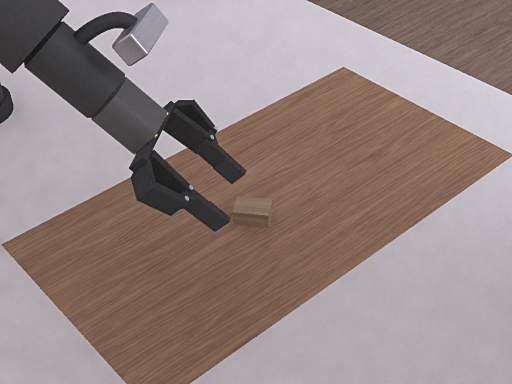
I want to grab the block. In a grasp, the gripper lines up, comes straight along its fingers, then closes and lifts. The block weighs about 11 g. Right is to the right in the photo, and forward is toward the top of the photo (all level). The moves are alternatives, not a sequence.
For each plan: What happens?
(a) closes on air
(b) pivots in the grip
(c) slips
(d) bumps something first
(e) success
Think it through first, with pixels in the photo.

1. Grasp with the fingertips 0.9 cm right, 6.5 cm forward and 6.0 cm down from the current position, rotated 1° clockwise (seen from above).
Open fingertips: (237, 222) and (251, 184)
Their height above the table: 2.1 cm
Way in: clear.
The fingers overlap it by 0.6 cm from their tips.
Width at the pads: 2.6 cm
Once gripped, the pads press on it head-on.
Weight: about 11 g
Center of mass: (253, 211)
The pads can hold that.
Answer: e

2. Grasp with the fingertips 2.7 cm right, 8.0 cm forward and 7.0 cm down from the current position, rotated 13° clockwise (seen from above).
Open fingertips: (249, 218) and (272, 183)
Their height above the table: 1.1 cm
Way in: a finger hits the block at (233, 210).
Answer: d

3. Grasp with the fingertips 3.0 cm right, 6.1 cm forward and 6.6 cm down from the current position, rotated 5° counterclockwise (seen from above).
Open fingertips: (260, 229) and (267, 190)
Their height above the table: 1.5 cm
Way in: clear.
The fingers overlap it by 1.5 cm from their tips.
Width at the pads: 2.7 cm
Once gripped, the pads press on it head-on.
Weight: about 11 g
Center of mass: (253, 211)
The pads can hold that.
Answer: e

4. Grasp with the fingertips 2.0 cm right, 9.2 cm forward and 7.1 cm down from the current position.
Open fingertips: (248, 213) and (260, 176)
Their height above the table: 1.0 cm
Way in: a finger hits the block at (234, 206).
Answer: d

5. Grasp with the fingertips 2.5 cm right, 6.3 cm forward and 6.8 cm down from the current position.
Open fingertips: (253, 229) and (265, 190)
Their height above the table: 1.2 cm
Way in: clear.
The fingers overlap it by 1.8 cm from their tips.
Width at the pads: 2.6 cm
Once gripped, the pads press on it head-on.
Weight: about 11 g
Center of mass: (253, 211)
The pads can hold that.
Answer: e

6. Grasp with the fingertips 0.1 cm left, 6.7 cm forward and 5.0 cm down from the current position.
Open fingertips: (228, 215) and (241, 176)
Their height above the table: 3.1 cm
Way in: clear.
Between the pads: nothing. They close 0.8 cm short of it.
Answer: a
